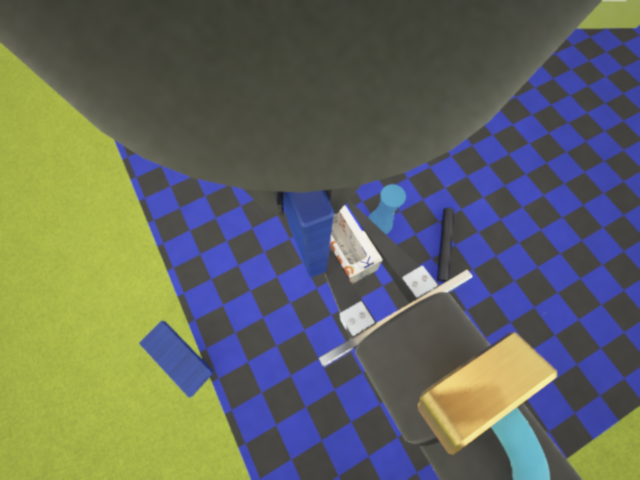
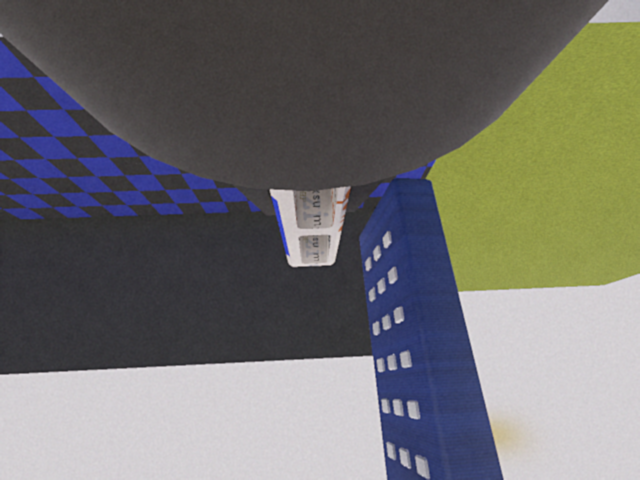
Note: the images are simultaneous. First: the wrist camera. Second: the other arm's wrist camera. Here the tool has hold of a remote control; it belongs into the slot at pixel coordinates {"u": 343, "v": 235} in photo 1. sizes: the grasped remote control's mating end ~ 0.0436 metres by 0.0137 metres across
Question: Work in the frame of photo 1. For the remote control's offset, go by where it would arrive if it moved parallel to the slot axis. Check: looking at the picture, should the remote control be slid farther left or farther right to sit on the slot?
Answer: Farther right

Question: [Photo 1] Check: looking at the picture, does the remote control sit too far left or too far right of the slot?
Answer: Too far left

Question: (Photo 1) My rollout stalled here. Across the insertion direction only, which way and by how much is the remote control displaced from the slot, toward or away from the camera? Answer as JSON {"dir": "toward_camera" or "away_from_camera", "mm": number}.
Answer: {"dir": "toward_camera", "mm": 8.5}

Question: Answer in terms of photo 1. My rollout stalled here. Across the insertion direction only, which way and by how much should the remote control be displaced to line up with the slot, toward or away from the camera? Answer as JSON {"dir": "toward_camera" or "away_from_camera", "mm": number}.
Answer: {"dir": "away_from_camera", "mm": 8.5}

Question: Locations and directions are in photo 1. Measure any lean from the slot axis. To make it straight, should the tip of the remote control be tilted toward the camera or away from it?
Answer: The tip should be tilted 4° toward the camera.

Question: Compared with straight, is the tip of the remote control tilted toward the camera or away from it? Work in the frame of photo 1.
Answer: The tip is tilted 4° away from the camera.

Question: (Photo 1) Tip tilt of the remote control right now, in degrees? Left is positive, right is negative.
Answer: +2°

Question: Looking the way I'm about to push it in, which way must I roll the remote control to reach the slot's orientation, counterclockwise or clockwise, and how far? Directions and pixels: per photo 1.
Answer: Counterclockwise, 7°.

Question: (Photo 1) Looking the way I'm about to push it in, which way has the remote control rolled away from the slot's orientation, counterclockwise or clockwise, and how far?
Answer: Clockwise, 7°.

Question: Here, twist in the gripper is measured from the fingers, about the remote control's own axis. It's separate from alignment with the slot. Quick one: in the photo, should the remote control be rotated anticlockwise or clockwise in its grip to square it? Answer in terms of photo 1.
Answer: It should be rotated clockwise in its grip.
